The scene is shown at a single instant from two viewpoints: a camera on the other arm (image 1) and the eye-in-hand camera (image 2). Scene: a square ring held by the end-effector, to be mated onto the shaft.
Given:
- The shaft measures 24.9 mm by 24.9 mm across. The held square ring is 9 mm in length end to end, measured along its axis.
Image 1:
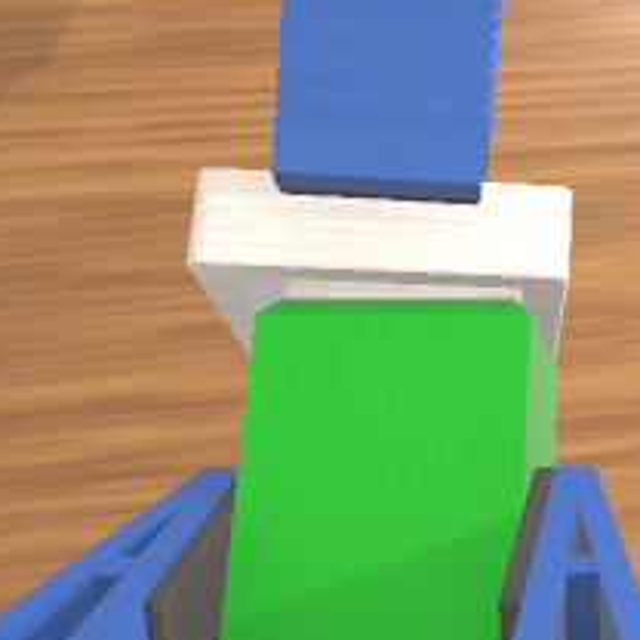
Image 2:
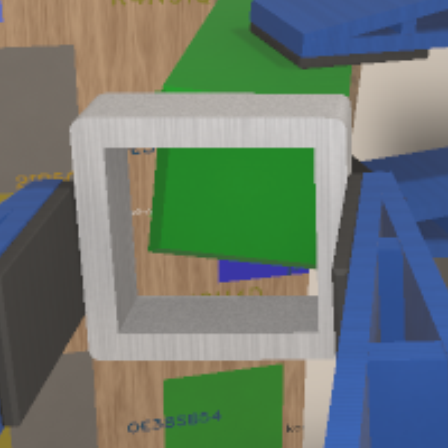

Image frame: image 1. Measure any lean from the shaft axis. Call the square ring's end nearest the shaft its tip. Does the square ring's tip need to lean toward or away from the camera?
It needs to lean away from the camera.

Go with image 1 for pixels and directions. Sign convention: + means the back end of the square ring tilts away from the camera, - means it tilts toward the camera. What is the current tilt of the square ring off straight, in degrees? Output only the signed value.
+2

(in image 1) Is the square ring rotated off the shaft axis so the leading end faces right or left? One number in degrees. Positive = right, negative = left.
0

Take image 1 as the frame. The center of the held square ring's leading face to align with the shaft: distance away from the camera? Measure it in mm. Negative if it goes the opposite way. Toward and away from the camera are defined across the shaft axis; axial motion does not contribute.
-2.5

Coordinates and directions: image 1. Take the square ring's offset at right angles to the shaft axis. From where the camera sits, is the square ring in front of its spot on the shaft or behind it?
behind

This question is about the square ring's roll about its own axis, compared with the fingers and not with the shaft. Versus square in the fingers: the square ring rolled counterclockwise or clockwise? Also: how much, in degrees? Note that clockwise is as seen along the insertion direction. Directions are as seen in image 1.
1° clockwise

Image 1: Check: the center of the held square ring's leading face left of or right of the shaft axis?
Left

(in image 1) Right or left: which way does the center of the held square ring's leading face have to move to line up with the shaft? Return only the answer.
Right

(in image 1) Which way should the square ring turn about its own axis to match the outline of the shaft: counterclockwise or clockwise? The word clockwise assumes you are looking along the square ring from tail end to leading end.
Clockwise
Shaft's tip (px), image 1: (421, 325)
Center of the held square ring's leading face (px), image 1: (393, 321)
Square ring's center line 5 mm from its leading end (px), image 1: (397, 274)
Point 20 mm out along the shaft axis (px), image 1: (434, 138)
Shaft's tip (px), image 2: (244, 187)
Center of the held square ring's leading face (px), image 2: (227, 210)
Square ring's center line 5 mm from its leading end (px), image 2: (220, 228)
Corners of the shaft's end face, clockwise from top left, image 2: (173, 106), (330, 124), (312, 263), (160, 248)
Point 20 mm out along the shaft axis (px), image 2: (220, 264)
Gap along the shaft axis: 0.8 mm
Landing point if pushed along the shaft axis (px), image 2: (228, 207)
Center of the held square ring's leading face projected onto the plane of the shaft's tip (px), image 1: (392, 329)

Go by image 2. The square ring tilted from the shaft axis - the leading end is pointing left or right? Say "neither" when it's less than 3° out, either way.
neither

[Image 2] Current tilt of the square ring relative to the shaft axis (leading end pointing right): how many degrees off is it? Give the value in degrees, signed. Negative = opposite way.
2

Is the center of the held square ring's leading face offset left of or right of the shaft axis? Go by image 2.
Left

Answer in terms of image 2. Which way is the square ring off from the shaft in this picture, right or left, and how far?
Left, 1.2 mm
